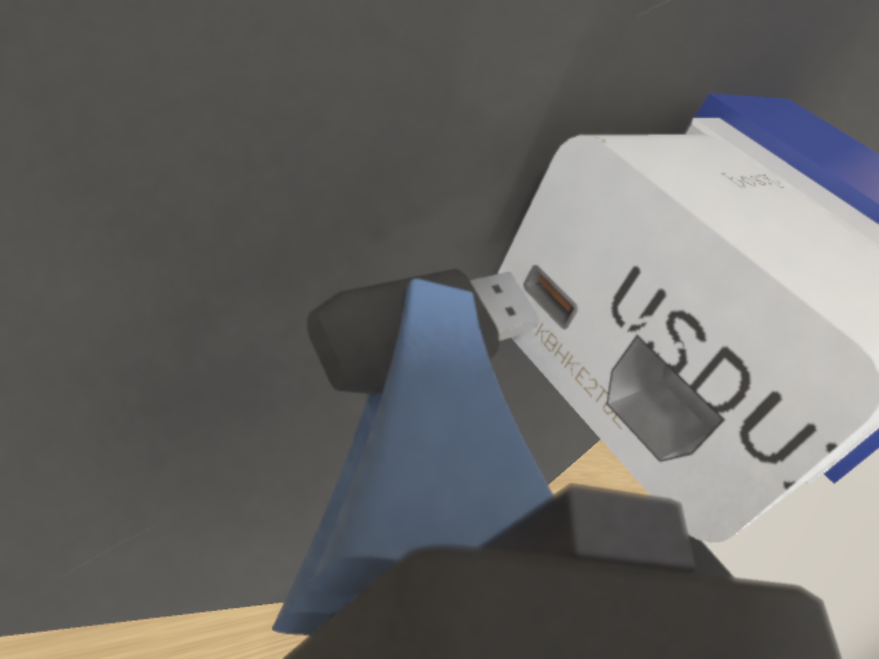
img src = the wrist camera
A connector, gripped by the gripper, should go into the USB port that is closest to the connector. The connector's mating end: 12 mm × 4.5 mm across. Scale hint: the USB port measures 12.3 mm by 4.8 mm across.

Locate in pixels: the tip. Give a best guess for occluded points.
(520, 301)

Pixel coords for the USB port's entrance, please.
(549, 296)

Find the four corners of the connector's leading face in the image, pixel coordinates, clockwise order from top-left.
(511, 270), (541, 319), (530, 332), (501, 283)

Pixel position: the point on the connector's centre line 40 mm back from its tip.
(337, 347)

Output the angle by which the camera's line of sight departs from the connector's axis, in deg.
50°

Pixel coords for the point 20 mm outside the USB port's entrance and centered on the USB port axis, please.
(475, 313)

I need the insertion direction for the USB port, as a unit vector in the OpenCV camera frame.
[0.78, -0.19, 0.60]

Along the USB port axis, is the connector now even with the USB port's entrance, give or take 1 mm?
No

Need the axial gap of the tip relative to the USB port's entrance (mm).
6 mm

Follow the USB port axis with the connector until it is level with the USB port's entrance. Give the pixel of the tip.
(540, 296)

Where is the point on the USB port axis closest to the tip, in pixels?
(530, 301)

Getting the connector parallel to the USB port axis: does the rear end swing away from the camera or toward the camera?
Toward

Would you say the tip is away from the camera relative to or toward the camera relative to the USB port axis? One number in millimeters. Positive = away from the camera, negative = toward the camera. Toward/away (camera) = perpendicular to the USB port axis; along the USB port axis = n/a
2

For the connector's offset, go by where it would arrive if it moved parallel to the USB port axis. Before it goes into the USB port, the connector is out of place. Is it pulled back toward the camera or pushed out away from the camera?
Pushed out

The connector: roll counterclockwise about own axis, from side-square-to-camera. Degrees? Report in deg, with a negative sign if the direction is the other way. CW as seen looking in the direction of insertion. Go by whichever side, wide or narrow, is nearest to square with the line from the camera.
26

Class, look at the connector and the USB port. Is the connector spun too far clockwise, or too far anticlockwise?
clockwise

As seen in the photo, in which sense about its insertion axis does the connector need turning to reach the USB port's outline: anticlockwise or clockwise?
anticlockwise

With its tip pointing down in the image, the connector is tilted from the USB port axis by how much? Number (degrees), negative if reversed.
-1
